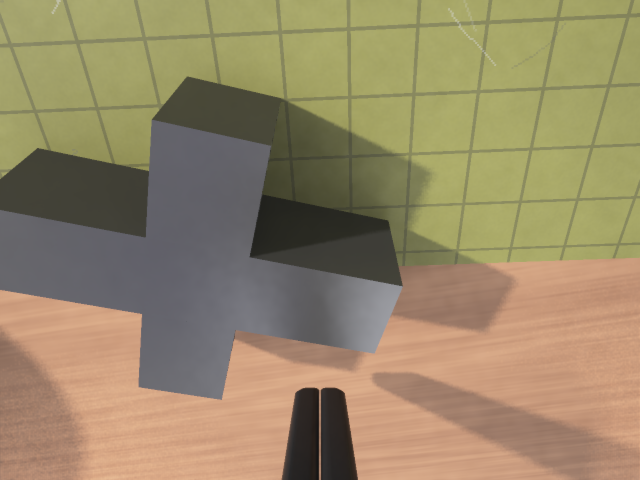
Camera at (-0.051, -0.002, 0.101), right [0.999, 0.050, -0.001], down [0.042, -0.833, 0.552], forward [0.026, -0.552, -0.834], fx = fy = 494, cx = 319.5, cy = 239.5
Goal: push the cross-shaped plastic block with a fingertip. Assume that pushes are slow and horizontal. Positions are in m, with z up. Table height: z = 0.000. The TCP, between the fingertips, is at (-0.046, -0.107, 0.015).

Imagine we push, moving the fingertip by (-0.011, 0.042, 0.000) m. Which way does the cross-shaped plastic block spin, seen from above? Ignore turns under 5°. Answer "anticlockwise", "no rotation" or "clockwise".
anticlockwise
